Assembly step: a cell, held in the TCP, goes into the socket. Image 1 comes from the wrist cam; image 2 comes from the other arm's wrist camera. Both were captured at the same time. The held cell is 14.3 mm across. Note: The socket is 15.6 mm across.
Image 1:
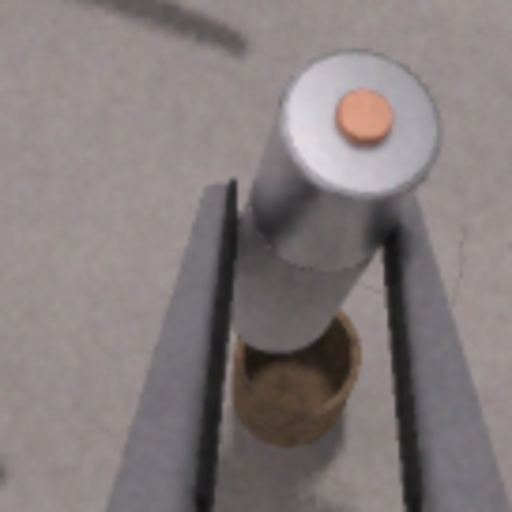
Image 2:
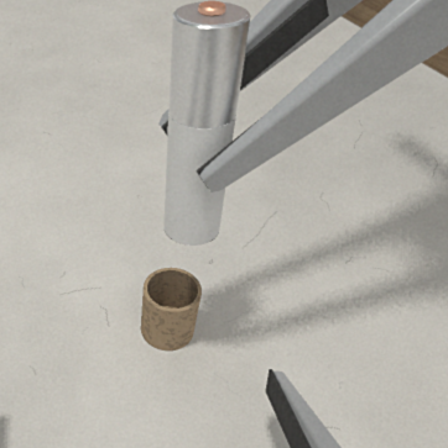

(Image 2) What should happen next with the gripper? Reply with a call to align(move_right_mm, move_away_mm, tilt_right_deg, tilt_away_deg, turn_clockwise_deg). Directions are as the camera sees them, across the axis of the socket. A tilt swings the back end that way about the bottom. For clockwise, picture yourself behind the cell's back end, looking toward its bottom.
align(-2.8, 3.6, 3, -4, 0)
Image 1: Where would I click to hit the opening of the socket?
(298, 353)
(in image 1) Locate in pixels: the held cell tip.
(277, 294)
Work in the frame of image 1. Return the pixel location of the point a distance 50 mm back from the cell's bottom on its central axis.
(362, 120)
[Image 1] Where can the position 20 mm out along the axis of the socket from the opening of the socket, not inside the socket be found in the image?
(309, 313)
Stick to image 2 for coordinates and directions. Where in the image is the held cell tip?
(191, 228)
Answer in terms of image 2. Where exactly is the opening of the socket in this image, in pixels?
(172, 288)
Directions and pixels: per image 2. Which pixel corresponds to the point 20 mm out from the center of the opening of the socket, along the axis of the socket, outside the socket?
(178, 241)
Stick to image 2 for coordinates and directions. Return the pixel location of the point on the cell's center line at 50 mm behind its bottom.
(211, 12)
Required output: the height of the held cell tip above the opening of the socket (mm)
28.4 mm
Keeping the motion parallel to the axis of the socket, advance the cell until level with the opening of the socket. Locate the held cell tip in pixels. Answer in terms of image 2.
(180, 299)
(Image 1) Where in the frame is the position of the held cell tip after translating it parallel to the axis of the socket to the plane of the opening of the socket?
(265, 354)
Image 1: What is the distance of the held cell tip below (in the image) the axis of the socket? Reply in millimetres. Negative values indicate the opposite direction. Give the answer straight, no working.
+0.3
